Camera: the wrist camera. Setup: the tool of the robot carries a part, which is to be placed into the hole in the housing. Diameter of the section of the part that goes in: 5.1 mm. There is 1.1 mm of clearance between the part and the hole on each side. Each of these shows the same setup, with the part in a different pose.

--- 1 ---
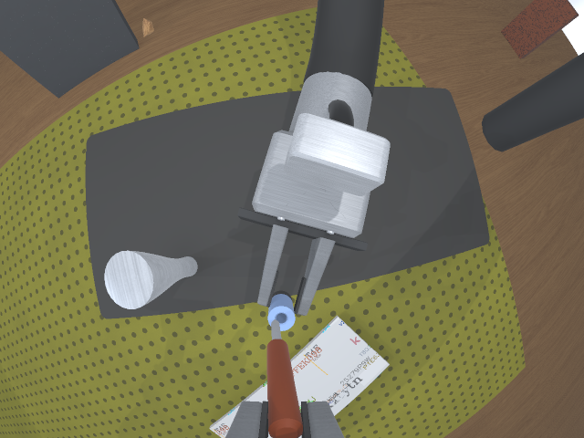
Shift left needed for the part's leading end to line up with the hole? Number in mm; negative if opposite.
-4.2

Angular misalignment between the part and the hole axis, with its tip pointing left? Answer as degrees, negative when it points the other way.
2

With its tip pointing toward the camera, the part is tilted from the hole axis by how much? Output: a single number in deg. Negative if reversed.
-1

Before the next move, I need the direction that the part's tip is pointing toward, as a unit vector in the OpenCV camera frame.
[-0.09, 0.01, 1.00]

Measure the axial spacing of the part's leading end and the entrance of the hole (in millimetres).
2.2 mm

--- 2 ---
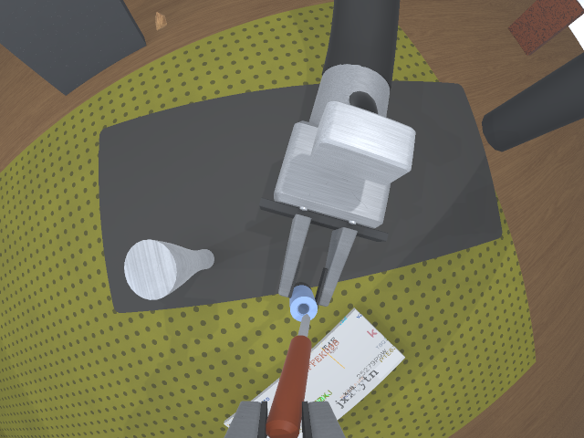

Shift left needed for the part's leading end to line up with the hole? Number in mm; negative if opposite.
1.3

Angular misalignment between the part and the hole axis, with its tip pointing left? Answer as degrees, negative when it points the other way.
-9

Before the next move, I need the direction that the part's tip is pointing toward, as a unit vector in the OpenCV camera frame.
[0.12, -0.03, 0.99]

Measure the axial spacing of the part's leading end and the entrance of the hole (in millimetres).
3.0 mm

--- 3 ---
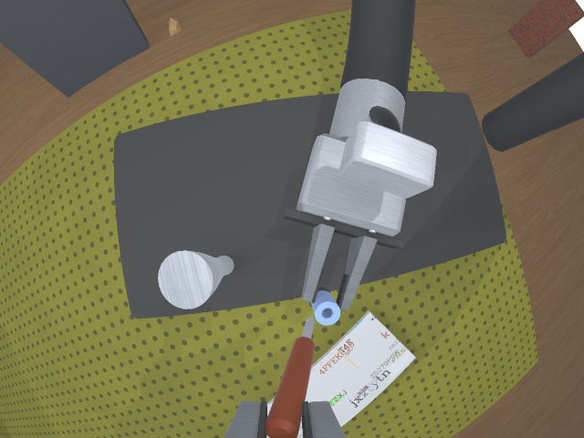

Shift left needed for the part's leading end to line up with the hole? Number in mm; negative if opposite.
-10.7

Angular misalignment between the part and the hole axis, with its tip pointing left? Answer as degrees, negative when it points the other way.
-10

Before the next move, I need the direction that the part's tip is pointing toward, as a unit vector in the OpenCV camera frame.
[0.15, -0.02, 0.99]

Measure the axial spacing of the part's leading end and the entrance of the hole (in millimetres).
11.2 mm

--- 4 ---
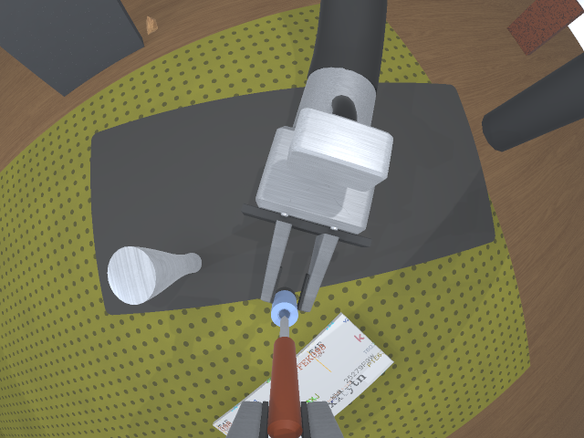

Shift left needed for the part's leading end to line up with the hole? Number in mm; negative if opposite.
0.0

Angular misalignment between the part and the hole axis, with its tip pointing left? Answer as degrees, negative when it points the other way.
0

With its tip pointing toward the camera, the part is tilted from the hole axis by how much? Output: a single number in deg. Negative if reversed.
0

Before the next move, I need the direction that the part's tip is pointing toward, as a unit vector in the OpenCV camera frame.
[-0.03, -0.02, 1.00]

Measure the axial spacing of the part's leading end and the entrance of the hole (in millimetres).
2.2 mm
